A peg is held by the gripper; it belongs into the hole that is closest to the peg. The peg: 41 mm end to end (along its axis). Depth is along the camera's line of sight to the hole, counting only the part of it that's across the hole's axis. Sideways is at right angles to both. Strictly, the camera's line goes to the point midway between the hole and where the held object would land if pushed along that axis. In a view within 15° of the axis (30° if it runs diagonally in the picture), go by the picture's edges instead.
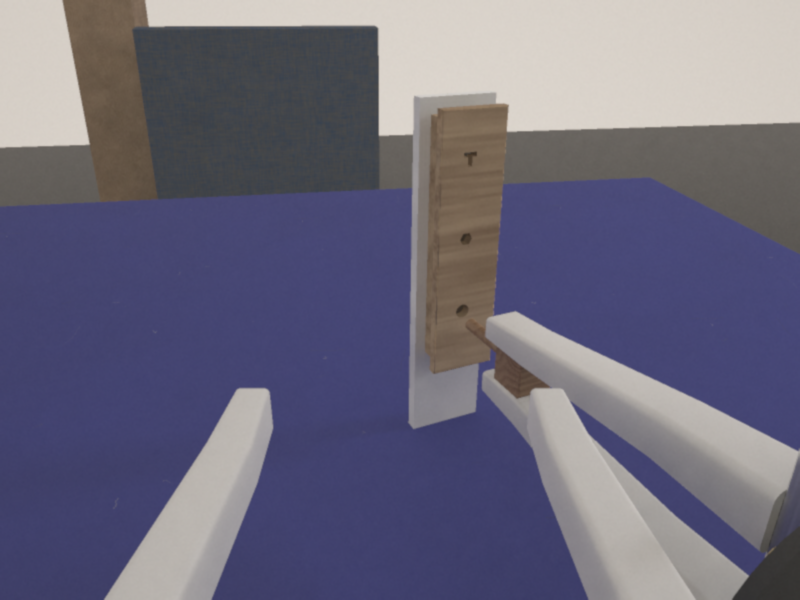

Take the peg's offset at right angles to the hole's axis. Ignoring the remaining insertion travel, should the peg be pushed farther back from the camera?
Yes.
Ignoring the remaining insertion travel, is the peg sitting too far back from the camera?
No.
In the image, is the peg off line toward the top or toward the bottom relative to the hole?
Toward the bottom
